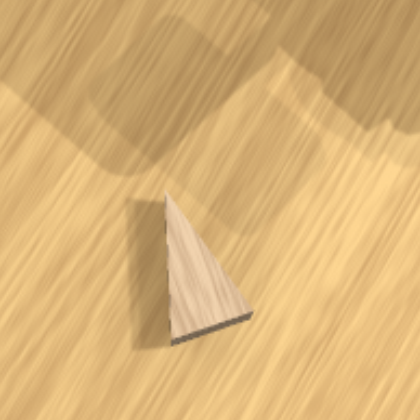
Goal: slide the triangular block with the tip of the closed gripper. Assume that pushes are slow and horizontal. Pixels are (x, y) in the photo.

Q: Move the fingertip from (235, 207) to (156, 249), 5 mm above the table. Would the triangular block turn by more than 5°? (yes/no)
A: yes
